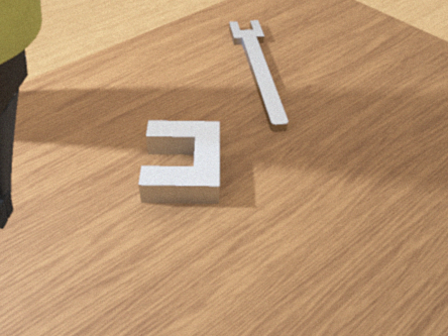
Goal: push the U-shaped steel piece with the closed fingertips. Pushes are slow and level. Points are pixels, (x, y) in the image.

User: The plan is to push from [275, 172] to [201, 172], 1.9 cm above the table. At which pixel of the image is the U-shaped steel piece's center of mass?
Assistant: [187, 160]

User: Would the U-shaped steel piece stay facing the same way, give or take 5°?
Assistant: No.
